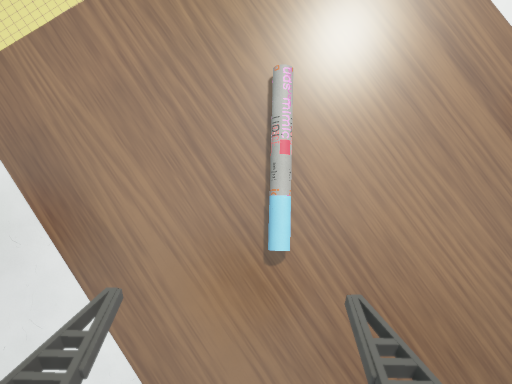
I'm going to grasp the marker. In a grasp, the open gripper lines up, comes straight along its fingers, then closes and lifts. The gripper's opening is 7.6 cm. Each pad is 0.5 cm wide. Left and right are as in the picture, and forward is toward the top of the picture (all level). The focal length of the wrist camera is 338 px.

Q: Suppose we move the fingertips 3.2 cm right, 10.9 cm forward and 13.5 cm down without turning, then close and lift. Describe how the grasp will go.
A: It's held firmly, and lifts cleanly.

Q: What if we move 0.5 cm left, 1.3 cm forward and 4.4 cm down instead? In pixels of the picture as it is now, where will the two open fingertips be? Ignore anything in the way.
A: (147, 247) and (307, 252)

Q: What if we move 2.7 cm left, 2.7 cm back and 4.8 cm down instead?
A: (100, 333) and (262, 337)

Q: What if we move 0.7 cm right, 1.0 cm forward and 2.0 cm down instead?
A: (160, 256) and (347, 262)

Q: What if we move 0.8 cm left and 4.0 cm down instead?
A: (138, 275) and (303, 280)

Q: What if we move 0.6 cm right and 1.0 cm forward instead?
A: (142, 262) and (362, 268)

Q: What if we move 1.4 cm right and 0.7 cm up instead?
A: (158, 296) and (393, 303)

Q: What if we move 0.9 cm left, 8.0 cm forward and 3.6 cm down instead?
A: (138, 102) and (300, 109)

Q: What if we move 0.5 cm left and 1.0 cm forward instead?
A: (110, 262) and (330, 269)
